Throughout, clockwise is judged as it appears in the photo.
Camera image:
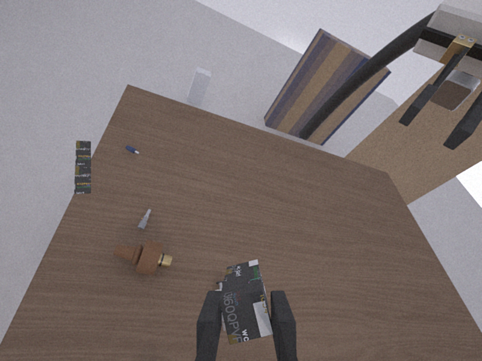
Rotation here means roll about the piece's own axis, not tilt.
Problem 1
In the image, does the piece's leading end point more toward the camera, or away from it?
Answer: Away
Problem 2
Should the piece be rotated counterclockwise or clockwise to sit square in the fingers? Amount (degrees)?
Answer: 14 degrees clockwise
